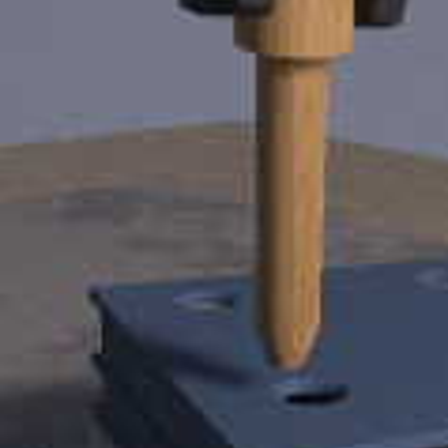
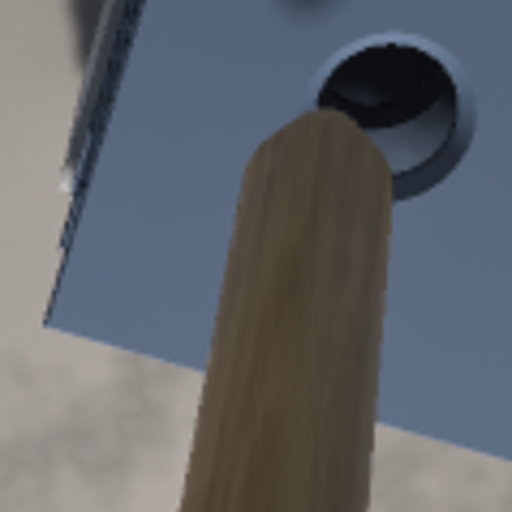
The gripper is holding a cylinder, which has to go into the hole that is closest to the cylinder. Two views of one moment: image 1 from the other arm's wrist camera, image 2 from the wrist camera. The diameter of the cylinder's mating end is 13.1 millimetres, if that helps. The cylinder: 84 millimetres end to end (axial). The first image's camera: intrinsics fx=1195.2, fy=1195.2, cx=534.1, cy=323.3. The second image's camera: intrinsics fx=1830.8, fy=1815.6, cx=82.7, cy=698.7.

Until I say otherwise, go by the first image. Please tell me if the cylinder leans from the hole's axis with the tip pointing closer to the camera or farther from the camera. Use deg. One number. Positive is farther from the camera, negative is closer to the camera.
8
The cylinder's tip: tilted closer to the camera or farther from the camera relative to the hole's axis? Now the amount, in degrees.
8° farther
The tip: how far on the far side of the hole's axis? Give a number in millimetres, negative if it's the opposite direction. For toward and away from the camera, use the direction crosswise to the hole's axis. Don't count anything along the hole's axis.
-3.3
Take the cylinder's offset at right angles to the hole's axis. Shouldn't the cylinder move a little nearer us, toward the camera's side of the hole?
No
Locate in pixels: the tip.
(286, 361)
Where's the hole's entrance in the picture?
(310, 390)
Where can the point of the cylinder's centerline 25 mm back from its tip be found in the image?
(288, 251)
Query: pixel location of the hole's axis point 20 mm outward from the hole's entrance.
(312, 302)
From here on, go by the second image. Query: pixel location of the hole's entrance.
(387, 120)
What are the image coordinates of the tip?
(323, 145)
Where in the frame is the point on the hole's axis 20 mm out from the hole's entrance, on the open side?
(399, 210)
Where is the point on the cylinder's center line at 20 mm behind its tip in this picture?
(307, 266)
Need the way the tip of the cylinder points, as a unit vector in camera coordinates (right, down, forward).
[0.16, -0.71, 0.69]
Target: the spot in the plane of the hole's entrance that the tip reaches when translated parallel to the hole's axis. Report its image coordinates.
(321, 112)
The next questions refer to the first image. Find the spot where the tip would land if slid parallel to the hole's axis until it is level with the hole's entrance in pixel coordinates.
(285, 396)
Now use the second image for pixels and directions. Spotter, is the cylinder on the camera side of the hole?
Yes
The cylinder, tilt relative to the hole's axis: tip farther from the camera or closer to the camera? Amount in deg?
6° closer
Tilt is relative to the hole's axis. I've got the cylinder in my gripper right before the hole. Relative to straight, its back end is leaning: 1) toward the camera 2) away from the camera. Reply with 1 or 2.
2
